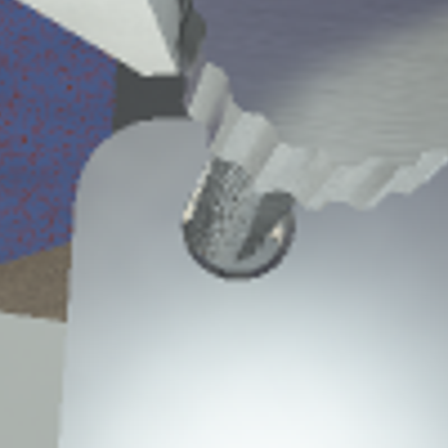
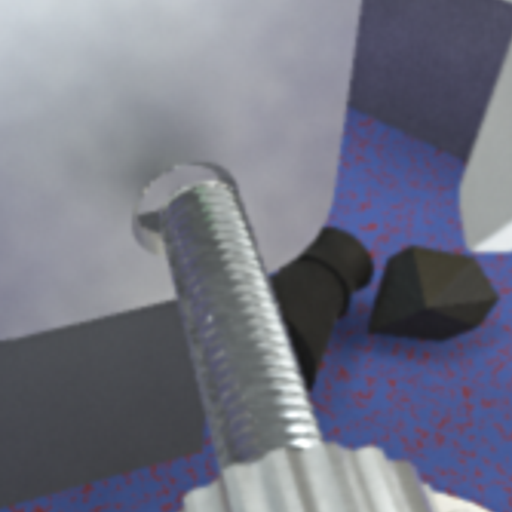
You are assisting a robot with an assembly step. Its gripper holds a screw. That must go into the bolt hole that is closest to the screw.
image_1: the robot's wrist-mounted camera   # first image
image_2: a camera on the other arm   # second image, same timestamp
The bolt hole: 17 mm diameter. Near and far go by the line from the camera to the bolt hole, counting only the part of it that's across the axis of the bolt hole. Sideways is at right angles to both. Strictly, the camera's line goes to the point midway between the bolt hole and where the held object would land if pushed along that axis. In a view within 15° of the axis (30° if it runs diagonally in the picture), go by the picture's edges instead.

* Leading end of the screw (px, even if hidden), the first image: (226, 221)
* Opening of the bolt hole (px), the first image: (238, 224)
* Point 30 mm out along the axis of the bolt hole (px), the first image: (234, 173)
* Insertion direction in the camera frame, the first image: [0.00, 0.43, 0.90]
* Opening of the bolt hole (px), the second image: (185, 210)
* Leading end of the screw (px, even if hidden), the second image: (200, 213)
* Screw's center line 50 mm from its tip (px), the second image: (262, 424)
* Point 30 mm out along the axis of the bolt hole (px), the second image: (255, 317)
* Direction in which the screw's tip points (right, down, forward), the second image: [-0.13, -0.63, 0.76]
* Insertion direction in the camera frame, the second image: [-0.34, -0.59, 0.73]
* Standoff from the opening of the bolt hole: 1.7 mm
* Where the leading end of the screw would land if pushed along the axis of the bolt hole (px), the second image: (197, 207)
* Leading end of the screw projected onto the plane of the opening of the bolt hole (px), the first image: (226, 224)
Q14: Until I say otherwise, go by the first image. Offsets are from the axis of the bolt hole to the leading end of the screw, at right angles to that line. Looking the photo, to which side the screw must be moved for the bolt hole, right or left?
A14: Right
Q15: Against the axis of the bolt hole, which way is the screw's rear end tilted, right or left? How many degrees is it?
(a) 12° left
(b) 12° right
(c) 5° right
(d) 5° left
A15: b
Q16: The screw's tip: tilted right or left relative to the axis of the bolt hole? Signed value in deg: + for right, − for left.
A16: -12
